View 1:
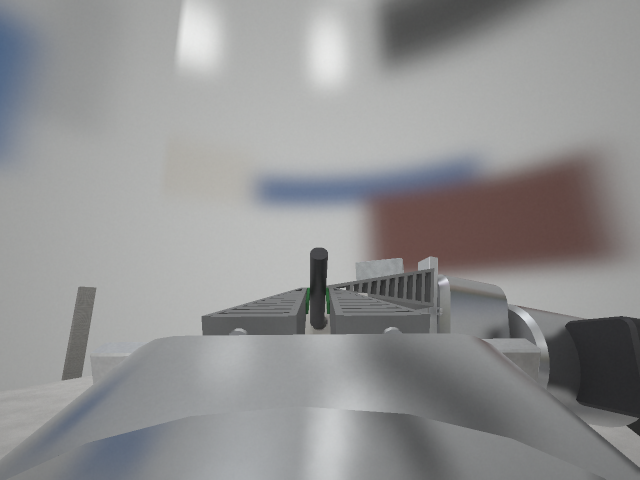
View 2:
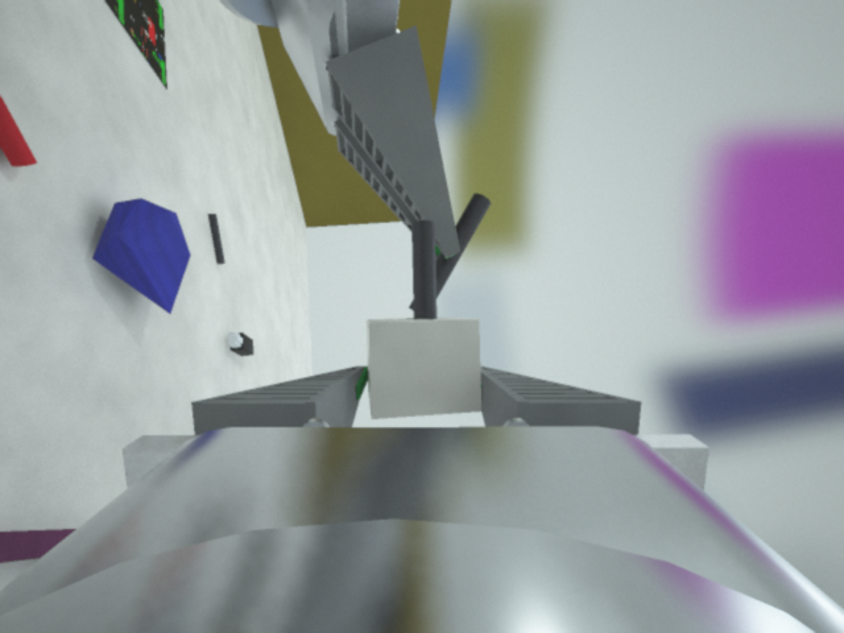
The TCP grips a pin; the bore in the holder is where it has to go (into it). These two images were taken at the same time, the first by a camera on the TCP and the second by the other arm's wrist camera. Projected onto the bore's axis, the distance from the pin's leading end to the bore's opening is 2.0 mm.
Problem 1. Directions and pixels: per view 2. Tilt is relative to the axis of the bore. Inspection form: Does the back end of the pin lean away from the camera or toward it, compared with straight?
The back end leans 4° away from the camera.
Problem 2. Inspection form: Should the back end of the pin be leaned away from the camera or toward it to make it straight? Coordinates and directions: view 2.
The back end should be leaned 4° toward the camera.
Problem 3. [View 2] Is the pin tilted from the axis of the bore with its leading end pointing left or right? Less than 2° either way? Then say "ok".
left
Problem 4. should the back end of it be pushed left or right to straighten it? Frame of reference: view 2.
left
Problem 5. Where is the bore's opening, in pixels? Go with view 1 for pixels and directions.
[319, 321]
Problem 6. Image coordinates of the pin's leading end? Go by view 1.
[317, 321]
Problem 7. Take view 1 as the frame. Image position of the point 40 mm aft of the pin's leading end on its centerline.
[318, 264]
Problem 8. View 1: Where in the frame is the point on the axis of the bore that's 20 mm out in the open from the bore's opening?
[320, 319]
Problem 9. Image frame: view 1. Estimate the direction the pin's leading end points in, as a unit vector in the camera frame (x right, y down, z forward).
[-0.03, 0.77, 0.64]
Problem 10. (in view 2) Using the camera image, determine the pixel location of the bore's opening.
[417, 318]
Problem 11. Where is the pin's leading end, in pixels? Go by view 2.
[417, 312]
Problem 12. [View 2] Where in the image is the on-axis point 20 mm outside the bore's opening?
[416, 260]
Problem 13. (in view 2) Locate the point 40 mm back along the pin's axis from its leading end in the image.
[473, 214]
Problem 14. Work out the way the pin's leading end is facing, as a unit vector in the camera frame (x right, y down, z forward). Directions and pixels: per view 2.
[-0.49, 0.87, -0.06]
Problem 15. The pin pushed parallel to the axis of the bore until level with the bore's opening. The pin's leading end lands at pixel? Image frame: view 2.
[417, 318]
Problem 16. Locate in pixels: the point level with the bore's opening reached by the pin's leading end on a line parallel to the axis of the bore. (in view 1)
[317, 321]
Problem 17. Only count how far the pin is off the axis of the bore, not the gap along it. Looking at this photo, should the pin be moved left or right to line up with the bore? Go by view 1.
It should be moved right.
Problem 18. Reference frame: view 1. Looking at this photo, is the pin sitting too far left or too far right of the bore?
It's sitting too far left.
